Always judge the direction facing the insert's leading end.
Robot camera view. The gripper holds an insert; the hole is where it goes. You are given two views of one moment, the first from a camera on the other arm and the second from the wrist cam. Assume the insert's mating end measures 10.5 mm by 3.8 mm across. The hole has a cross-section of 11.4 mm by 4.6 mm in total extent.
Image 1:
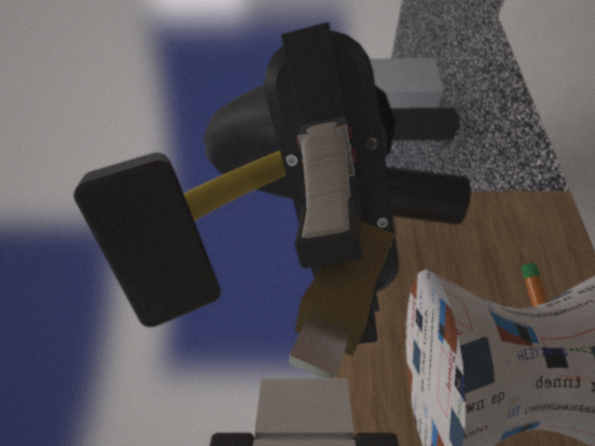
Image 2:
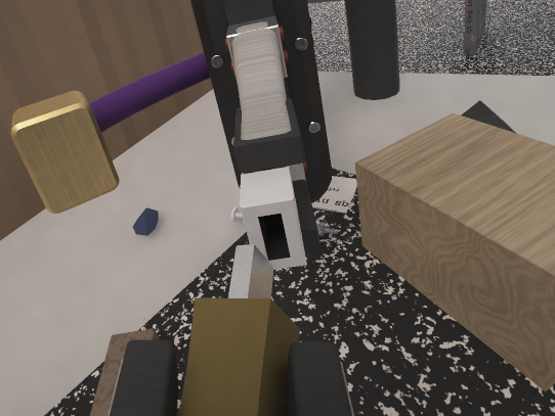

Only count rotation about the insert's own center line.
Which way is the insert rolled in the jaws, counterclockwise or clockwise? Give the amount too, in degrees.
clockwise, 25°
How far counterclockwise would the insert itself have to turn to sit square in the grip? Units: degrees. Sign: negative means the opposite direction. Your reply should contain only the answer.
+25
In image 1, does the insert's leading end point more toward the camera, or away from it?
toward
